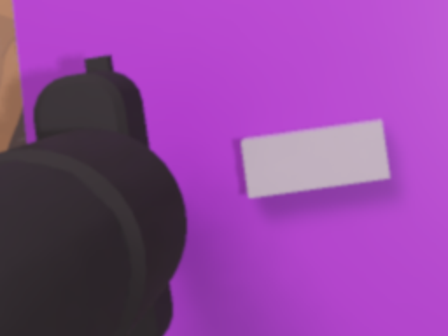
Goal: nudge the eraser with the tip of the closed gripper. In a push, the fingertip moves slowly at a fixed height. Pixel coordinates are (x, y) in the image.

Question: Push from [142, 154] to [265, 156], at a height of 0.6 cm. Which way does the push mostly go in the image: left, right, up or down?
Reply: right

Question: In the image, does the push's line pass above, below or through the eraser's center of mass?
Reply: Through it

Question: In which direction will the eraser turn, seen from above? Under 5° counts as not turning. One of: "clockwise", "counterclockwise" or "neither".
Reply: neither
